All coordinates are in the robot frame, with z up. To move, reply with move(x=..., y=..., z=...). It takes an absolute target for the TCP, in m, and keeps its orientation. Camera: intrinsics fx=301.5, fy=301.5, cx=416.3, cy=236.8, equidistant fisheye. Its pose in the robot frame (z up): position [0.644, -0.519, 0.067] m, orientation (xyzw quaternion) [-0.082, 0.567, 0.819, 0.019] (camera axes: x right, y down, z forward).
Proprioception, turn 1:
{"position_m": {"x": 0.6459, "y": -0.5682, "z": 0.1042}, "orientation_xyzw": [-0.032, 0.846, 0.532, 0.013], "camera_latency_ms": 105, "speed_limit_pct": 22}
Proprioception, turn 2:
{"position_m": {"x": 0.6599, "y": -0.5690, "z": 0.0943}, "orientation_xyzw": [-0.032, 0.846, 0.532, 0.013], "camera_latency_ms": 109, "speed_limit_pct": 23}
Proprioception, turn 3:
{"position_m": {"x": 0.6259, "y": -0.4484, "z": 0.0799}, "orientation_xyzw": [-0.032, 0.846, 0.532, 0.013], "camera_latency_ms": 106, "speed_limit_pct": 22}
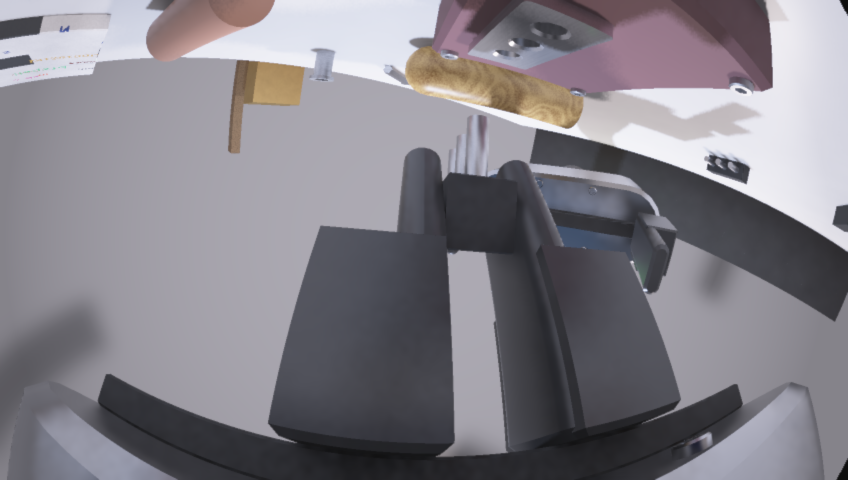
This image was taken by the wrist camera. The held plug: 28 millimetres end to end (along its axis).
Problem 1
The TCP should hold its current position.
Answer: move(x=0.6259, y=-0.4484, z=0.0799)
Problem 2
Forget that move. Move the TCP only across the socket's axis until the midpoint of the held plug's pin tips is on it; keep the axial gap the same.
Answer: move(x=0.6183, y=-0.4583, z=0.0799)
